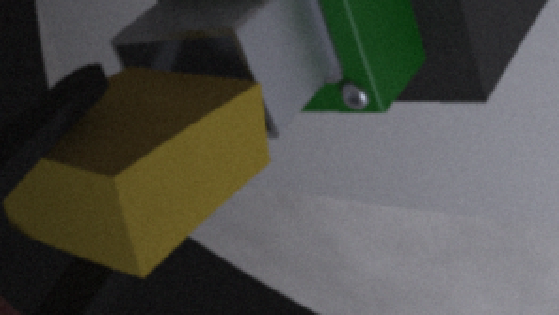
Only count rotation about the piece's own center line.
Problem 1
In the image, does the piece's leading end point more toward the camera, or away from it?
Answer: away

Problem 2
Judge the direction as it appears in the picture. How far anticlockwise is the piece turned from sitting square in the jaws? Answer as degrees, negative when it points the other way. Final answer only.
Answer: -11
